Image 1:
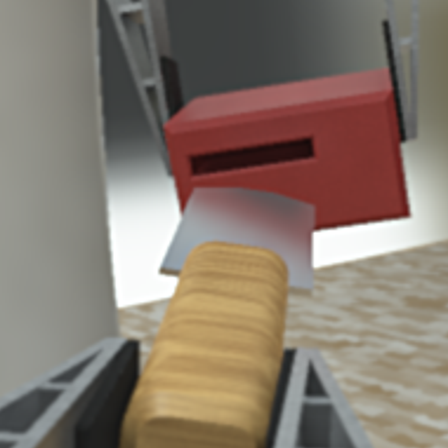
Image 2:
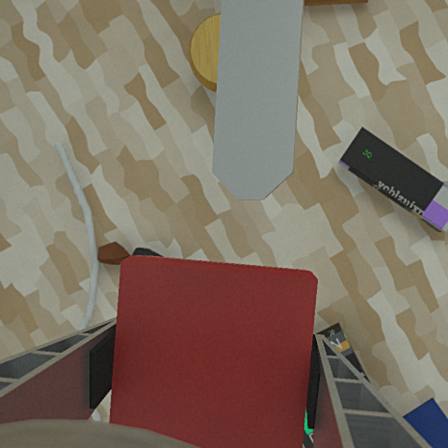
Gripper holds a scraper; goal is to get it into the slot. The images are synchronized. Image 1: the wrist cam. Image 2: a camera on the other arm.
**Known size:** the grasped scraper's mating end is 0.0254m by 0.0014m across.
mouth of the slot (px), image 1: (251, 157)
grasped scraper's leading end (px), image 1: (256, 191)
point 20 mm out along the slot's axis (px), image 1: (243, 172)
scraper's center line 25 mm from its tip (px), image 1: (249, 218)
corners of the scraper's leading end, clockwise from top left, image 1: (237, 187), (274, 193), (274, 196), (237, 190)
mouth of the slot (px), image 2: (249, 265)
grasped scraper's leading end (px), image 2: (250, 199)
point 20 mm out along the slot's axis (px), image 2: (255, 195)
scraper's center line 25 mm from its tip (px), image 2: (255, 114)
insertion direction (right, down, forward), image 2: [-0.09, 0.99, 0.05]
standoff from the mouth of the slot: 19 mm
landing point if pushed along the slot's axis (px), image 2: (244, 264)
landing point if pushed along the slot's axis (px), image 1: (263, 176)

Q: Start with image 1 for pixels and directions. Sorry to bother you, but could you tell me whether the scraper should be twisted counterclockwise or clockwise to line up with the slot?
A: Counterclockwise

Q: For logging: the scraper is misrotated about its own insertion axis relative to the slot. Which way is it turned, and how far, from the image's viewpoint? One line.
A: clockwise 18 degrees

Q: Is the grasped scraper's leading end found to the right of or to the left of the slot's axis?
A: right

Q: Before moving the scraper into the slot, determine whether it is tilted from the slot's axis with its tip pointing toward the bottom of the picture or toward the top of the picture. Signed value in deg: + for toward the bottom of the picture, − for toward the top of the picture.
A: -2

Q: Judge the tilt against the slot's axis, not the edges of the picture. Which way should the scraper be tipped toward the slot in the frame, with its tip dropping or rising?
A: dropping

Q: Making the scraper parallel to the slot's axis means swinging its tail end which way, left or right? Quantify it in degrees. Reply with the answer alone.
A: 2 degrees left

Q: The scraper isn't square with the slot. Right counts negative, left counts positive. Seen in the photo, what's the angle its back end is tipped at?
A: -2°

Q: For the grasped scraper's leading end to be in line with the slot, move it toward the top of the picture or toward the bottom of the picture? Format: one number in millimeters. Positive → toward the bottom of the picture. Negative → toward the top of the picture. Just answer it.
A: -4

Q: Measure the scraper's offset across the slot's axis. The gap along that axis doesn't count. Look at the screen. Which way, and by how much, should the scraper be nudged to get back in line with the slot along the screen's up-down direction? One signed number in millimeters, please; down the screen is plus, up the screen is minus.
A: -4 mm

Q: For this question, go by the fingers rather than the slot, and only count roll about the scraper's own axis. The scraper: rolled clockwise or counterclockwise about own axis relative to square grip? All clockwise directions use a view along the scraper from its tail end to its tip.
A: clockwise

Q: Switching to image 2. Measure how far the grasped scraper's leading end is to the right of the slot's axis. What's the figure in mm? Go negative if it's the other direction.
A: -2

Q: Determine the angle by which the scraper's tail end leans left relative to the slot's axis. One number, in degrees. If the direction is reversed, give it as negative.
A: 2

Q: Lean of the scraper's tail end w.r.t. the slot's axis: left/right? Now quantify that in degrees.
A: 2 degrees left
